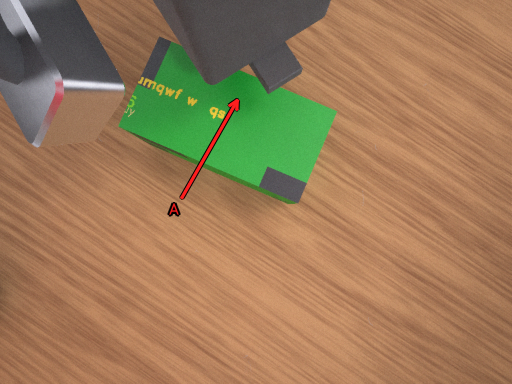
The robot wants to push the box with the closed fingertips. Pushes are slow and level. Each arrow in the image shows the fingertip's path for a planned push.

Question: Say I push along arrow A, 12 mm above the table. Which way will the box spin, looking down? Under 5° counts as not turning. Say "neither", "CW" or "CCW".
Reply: CW

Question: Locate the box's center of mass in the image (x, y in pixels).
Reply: (231, 130)
